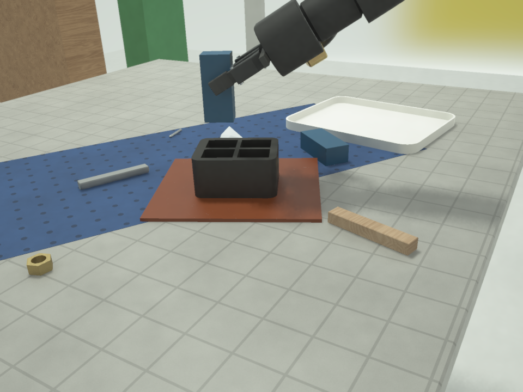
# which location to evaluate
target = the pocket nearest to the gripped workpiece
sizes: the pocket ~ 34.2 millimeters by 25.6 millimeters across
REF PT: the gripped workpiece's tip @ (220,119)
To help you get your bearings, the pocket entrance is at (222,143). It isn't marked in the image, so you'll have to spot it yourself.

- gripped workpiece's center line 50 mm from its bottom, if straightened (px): (217,74)
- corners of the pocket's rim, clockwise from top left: (209,140), (238,139), (235,147), (205,147)
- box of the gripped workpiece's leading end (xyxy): [204, 116, 235, 122]
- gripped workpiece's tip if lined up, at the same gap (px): (220,119)
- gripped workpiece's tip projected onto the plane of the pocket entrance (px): (222,143)
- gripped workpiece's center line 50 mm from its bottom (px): (217,74)
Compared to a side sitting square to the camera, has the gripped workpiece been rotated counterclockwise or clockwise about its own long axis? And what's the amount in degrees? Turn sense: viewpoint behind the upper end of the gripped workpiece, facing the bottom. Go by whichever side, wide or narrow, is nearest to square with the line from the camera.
clockwise, 8°
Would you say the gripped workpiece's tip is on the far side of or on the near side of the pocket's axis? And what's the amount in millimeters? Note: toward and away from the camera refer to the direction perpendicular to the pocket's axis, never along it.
Unclear from this view: somewhere between 6 mm to the near side and 9 mm to the far side. I'd look again from closer, or from another side.
